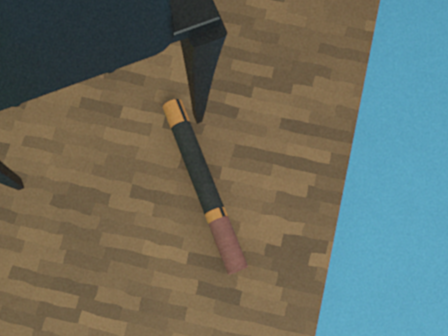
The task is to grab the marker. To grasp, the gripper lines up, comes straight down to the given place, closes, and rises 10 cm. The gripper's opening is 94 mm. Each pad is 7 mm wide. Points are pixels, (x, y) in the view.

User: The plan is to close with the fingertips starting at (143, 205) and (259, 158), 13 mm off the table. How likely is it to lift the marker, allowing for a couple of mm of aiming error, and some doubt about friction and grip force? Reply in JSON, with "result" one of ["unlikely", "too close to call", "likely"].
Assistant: {"result": "too close to call"}
